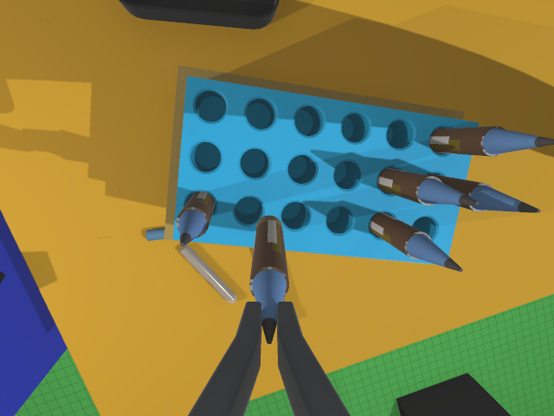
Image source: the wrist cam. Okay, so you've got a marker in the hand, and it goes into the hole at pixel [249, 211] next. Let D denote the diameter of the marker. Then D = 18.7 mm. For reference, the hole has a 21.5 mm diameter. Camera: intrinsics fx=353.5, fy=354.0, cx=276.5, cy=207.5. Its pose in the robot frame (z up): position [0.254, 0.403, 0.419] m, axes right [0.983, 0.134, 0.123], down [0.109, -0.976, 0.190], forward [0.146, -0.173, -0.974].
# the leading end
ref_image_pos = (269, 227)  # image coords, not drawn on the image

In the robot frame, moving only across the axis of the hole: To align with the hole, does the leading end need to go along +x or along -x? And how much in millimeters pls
14.9 mm -x
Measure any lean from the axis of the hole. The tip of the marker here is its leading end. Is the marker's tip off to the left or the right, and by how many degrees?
The right, 6°
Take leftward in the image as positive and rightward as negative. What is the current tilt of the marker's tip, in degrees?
-6°
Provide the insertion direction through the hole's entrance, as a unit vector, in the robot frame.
[0.00, 0.00, -1.00]
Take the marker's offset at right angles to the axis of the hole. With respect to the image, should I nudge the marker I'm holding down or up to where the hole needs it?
up
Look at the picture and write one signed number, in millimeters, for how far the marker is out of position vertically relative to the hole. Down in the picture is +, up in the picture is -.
+9.4 mm
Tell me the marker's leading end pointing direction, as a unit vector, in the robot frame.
[0.09, 0.07, -0.99]
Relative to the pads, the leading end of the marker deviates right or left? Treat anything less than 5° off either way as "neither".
neither
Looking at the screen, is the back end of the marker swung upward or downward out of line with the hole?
downward
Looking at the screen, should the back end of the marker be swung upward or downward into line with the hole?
upward
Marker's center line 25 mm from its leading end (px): (269, 238)
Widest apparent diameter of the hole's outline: 29 px
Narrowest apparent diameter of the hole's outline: 28 px
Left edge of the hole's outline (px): (234, 211)
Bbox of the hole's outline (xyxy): [234, 196, 263, 224]
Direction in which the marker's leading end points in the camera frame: [-0.02, -0.24, 0.97]
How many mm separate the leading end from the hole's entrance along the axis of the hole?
Hard to tell when looking along the axis: probably 8 to 35 mm. A side view would settle it.
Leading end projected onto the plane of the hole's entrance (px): (267, 222)
